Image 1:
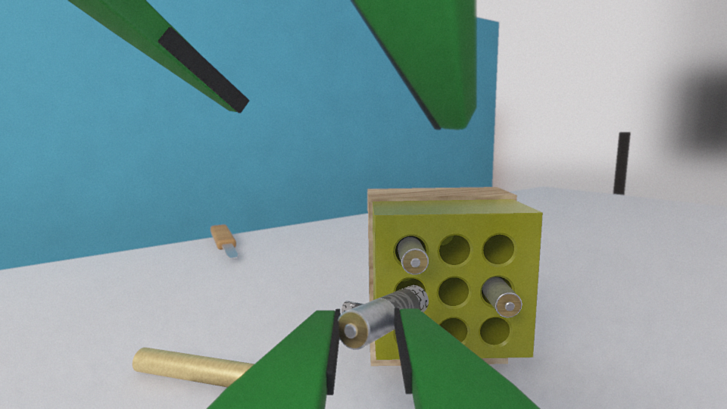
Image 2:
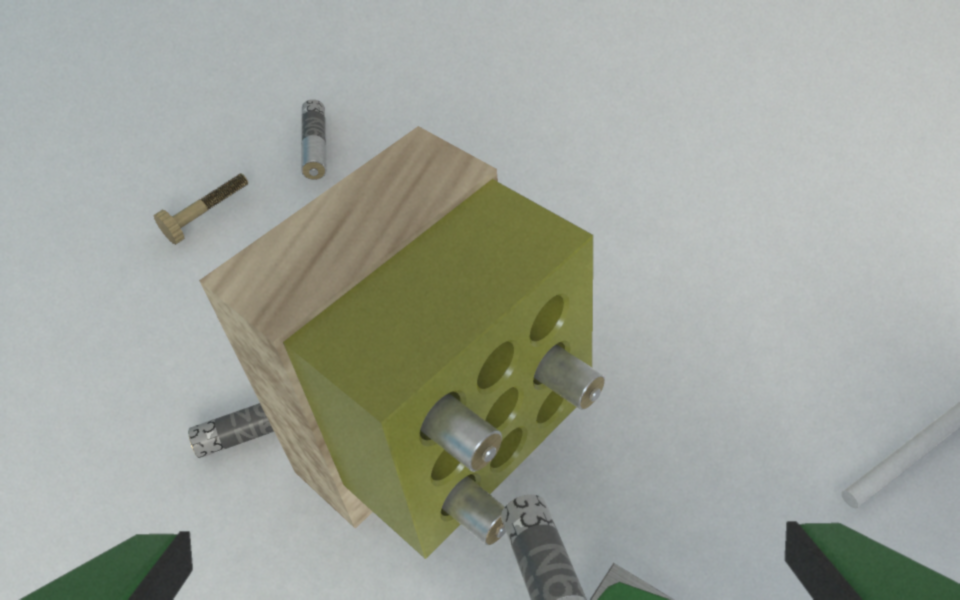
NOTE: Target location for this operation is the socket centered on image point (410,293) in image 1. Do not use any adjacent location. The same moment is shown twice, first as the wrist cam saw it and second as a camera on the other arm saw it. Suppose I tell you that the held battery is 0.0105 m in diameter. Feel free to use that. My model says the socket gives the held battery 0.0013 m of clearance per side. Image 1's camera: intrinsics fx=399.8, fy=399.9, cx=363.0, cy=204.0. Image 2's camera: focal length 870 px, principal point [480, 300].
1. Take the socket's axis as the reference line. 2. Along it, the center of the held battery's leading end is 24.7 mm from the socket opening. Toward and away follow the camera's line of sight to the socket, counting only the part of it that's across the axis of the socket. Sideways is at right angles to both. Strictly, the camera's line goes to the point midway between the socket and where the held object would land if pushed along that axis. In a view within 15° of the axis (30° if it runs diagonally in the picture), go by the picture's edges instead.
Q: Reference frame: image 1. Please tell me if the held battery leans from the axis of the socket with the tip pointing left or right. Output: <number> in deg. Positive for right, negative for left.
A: 25
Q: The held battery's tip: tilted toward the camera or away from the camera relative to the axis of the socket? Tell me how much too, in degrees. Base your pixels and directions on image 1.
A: Away, 21 deg
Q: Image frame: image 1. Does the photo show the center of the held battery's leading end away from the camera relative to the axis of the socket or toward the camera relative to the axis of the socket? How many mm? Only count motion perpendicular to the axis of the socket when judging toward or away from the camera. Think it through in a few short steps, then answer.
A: Image 1: tip at [415, 299], socket at [410, 293]
Image 2: tip at [523, 509], socket at [452, 460]
Let g be the gap along the axis, d the offset away from image 1's camera, and s the offset to the right in image 1
s ≈ 0.9 mm
In image 1 it looks 2.6 mm out along the axis: 0.4 g + 0.91 d - 0.01 s = 2.6
In image 2 it looks 18.9 mm out along the axis: 0.9 g + 0.43 d + 0.02 s = 18.9
Solving: g = 24.8 mm, d = -8.0 mm
So: Toward, 8.0 mm
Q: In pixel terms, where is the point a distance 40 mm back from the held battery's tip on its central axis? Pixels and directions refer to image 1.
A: [359, 326]
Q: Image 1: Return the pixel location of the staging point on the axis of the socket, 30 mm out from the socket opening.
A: [421, 327]
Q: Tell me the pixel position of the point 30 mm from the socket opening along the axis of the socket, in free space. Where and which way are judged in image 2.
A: [547, 536]
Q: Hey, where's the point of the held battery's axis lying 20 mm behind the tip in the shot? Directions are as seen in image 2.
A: [552, 585]
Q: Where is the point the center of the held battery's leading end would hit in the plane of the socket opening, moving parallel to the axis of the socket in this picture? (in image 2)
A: [444, 446]
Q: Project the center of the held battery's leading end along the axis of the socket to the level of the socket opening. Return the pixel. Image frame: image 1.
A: [407, 275]
